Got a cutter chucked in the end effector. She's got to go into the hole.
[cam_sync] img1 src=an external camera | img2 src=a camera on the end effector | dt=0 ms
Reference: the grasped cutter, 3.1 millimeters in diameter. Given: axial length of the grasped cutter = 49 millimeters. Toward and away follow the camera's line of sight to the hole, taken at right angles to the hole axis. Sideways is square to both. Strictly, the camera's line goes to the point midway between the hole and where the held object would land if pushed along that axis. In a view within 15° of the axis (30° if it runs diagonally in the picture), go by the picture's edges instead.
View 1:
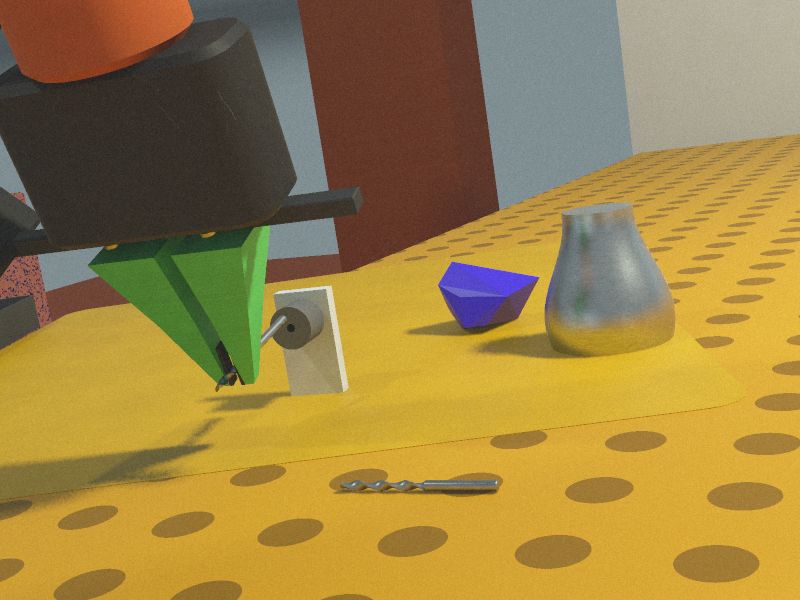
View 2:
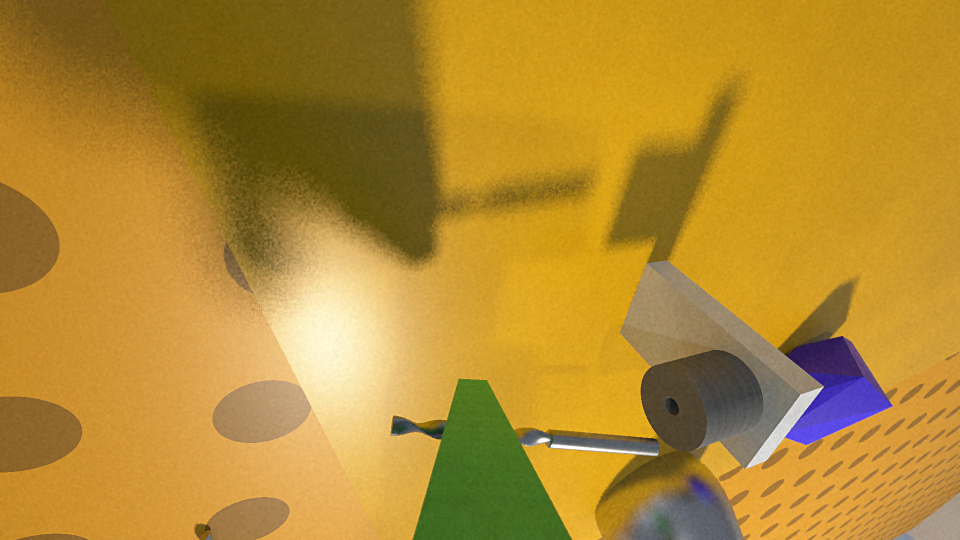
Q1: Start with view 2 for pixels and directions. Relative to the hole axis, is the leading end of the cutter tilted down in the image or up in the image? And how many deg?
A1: down, 18°
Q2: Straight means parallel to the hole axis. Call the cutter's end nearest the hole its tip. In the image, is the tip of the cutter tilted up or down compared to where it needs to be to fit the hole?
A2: down
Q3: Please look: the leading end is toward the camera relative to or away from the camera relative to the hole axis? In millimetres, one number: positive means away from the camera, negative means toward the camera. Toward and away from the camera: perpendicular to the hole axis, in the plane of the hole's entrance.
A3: -1.3
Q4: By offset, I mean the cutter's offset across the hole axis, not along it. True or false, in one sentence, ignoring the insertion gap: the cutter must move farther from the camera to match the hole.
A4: True, it must move farther from the camera.
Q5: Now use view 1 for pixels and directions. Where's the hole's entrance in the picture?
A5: (290, 328)
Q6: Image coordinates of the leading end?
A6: (283, 318)
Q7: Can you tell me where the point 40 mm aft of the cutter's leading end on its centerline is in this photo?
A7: (230, 374)
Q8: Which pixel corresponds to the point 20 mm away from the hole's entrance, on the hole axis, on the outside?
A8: (270, 341)
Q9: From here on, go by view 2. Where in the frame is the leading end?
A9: (655, 447)
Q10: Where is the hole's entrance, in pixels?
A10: (670, 407)
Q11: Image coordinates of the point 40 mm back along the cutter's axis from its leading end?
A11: (447, 430)
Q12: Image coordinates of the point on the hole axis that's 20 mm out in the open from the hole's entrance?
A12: (588, 432)
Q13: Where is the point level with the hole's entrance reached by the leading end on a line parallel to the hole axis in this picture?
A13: (688, 435)
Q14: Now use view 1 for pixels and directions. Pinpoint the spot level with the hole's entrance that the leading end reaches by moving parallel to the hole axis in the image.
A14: (291, 313)
